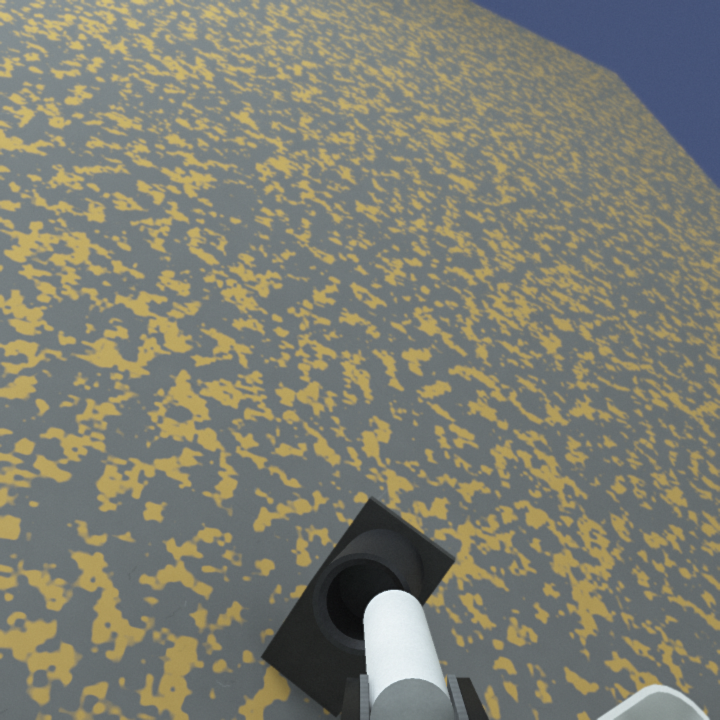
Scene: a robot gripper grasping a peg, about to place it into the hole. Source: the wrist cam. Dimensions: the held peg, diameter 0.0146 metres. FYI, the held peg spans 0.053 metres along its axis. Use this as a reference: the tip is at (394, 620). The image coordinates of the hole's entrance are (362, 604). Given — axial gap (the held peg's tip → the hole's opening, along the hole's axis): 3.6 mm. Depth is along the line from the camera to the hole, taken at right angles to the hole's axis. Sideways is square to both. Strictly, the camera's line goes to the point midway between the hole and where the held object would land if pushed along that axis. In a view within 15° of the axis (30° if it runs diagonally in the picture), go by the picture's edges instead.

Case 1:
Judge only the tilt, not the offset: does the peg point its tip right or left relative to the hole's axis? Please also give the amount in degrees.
left, 10°

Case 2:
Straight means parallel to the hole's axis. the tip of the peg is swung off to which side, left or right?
left

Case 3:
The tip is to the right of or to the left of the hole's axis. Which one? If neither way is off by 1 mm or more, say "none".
right

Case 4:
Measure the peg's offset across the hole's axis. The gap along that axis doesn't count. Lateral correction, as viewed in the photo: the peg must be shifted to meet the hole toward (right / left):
Left

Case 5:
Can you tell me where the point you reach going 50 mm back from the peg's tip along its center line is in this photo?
(411, 712)

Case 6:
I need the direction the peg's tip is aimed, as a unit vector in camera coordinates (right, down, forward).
[-0.02, 0.00, 1.00]

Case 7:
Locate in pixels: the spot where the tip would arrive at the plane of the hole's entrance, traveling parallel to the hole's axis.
(395, 616)
